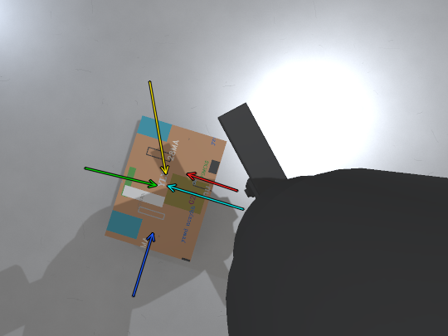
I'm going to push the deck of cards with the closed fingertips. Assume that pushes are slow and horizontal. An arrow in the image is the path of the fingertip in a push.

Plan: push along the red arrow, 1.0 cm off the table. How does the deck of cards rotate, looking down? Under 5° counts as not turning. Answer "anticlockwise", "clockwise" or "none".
anticlockwise
